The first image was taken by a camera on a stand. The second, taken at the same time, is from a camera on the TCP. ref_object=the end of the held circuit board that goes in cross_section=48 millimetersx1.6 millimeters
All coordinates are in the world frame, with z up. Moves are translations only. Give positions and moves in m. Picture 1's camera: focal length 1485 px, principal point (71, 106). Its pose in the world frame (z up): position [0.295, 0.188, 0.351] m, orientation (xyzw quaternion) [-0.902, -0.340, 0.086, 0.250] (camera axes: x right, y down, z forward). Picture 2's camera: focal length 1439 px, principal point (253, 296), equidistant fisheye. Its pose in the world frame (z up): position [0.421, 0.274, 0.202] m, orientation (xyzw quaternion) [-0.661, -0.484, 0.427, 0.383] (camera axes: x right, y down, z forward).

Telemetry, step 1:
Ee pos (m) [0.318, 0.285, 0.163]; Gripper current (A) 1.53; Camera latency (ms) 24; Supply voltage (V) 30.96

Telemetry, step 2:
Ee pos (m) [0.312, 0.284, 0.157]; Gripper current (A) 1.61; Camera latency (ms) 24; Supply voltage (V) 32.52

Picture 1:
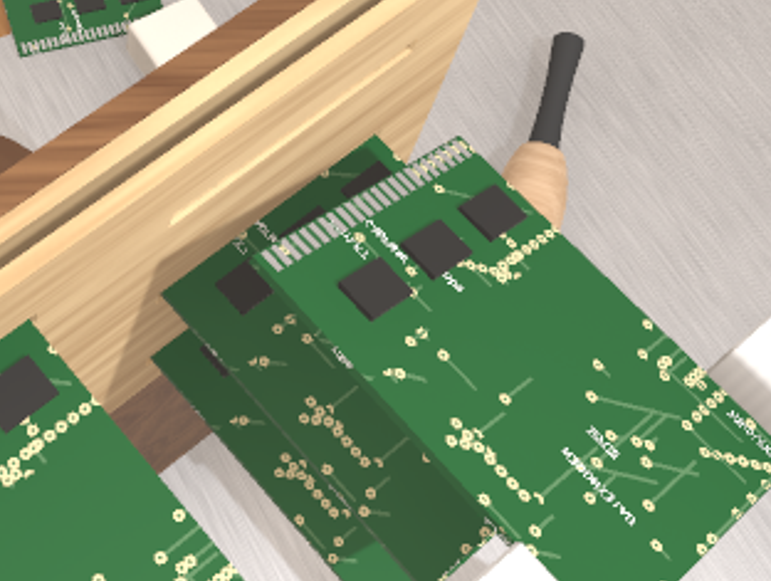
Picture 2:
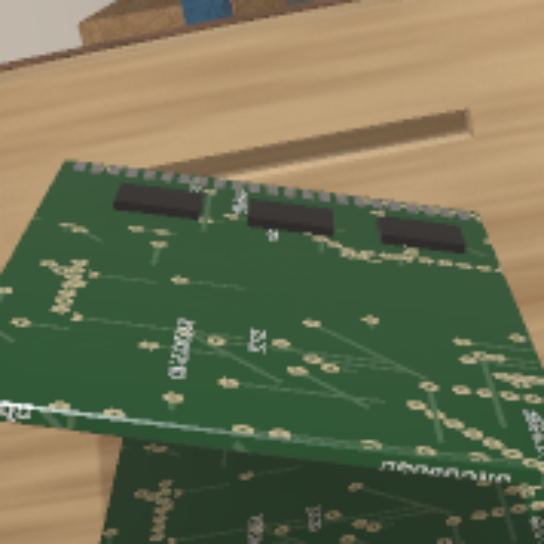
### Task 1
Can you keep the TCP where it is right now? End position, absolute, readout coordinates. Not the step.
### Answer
[0.312, 0.284, 0.157]

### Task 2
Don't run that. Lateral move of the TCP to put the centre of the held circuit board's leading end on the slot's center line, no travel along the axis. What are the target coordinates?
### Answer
[0.312, 0.284, 0.157]

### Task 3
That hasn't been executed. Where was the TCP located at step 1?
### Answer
[0.318, 0.285, 0.163]
